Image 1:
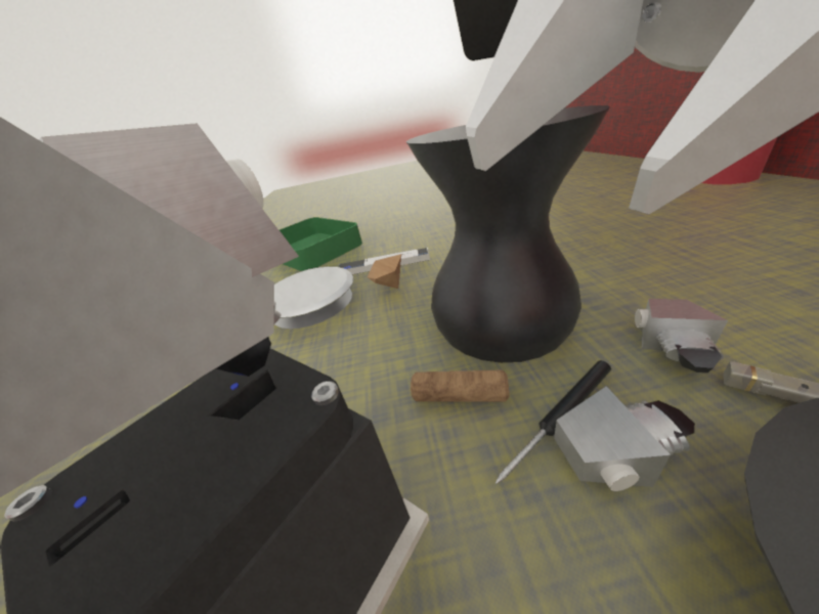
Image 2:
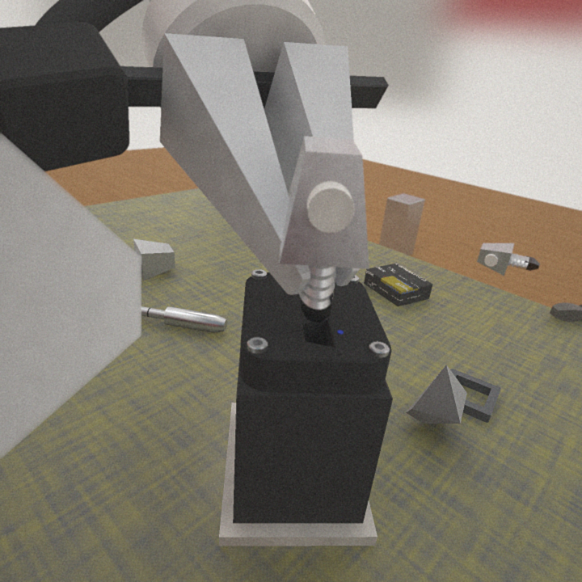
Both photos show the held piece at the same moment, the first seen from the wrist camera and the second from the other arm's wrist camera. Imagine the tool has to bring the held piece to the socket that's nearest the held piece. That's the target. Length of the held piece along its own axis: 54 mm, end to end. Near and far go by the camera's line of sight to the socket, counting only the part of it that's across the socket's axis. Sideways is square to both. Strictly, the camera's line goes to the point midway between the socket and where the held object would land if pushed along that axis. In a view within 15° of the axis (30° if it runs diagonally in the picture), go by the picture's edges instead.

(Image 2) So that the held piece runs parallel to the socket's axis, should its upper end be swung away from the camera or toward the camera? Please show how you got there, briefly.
Leading end at (312,316)
50 mm back along its center line: (329,161)
If it were straight, that would be at (331,159)
The difference has a component of 1.5 px toward the camera
At about 0.7 px/mm, that's 1.5 / 0.7 = 2.1 mm
Its upper end leans asin(2.1 / 50) = 2° that way, so its leading end points away from the camera
Answer: Away

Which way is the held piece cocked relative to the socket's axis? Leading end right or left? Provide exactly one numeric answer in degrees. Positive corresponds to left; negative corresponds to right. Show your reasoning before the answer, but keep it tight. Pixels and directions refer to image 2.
Leading end at (312,316)
50 mm back along its center line: (329,161)
If it were straight, that would be at (331,159)
The difference has a component of 1.5 px left
At about 3.69 px/mm, that's 1.5 / 3.69 = 0.4 mm
Its upper end leans asin(0.4 / 50) = 0° that way
Answer: 0

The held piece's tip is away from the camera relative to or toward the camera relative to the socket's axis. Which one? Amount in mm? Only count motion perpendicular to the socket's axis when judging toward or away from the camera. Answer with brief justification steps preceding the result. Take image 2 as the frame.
Image 2: leading end at (312,316), socket at (317,331)
Image 1: leading end at (253,368), socket at (249,396)
Let g be the gap along the axis, d the offset away from image 2's camera, and s the offset to the right in image 2
s ≈ -2.2 mm
In image 2 it looks 4.8 mm out along the axis: 0.84 g + 0.54 d = 4.8
In image 1 it looks 4.4 mm across the axis (right is positive): -1.0 d - 0.01 s = 4.4
Solving: g = 8.5 mm, d = -4.4 mm
Answer: 4.4 mm toward
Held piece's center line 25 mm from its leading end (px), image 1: (206,285)
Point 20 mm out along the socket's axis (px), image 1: (209,341)
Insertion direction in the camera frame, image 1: [0.17, 0.83, 0.54]
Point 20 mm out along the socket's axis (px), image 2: (324,279)
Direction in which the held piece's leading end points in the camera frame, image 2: [-0.07, 0.87, 0.50]
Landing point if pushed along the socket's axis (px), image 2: (310,338)
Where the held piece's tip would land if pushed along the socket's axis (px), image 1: (267,389)

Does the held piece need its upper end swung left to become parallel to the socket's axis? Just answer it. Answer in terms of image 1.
Yes
